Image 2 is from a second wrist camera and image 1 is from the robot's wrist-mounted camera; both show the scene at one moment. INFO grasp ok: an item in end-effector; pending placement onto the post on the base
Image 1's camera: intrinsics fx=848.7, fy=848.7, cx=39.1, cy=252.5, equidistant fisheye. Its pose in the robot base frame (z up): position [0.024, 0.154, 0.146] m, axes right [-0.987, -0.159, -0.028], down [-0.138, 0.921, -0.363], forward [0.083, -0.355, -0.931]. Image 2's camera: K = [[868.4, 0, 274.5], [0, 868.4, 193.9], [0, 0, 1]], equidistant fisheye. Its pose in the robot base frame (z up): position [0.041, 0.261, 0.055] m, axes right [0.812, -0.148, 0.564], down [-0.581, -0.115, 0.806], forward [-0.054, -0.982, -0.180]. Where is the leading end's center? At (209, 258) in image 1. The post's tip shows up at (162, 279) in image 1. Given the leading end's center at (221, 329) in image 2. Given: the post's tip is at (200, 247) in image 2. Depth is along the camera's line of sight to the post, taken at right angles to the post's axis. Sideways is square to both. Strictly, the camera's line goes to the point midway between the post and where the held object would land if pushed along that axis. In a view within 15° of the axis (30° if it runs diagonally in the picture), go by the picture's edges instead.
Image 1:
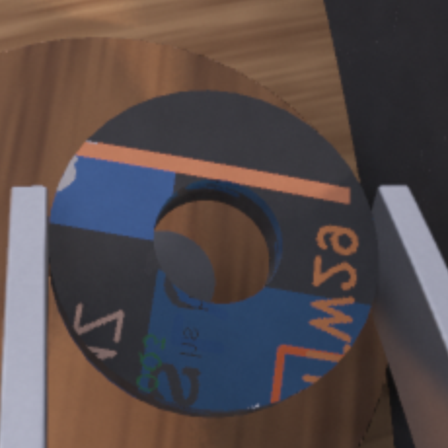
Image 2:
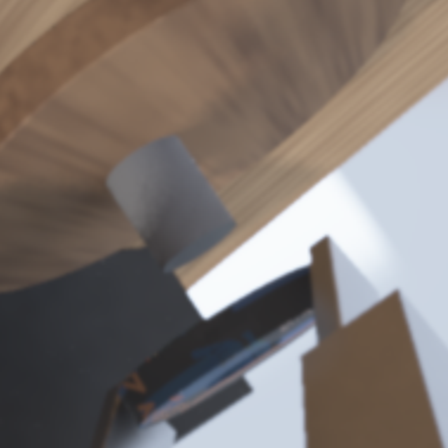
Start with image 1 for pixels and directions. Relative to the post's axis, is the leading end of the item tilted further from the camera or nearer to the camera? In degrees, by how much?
further, 3°
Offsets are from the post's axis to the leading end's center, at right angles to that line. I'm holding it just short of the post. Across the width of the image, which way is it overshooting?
To the right.
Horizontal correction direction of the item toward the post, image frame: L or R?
L
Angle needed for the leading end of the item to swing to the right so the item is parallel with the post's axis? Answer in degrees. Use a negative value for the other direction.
1
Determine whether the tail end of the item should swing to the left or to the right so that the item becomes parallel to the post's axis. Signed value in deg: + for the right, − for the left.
-1
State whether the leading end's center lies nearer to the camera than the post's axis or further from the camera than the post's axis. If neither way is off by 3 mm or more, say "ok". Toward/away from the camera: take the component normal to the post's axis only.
ok
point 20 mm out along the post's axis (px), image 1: (179, 226)
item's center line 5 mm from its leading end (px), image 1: (215, 245)
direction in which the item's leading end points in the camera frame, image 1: [0.02, 0.32, 0.95]
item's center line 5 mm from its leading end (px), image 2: (236, 353)
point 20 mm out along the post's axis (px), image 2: (263, 340)
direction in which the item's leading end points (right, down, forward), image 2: [-0.55, -0.81, 0.23]
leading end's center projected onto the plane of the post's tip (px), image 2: (176, 262)
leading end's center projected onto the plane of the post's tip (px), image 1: (193, 292)
